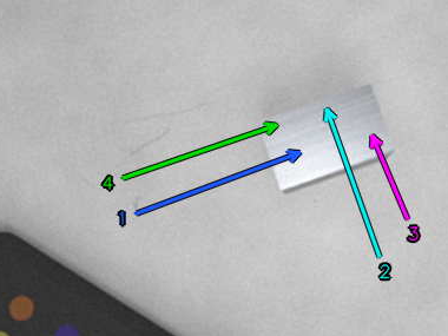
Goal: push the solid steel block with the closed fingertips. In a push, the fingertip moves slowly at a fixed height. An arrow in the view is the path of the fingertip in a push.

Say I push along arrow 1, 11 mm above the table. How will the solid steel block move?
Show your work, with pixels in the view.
The push goes from (137, 213) to (299, 152).
In the view, it goes mostly right.
The center of mass is at (326, 141).
The push's line passes through the center of mass.
Pushing right, through the center of mass, slides it with almost no turn.
Answer: It slides along with almost no turn.
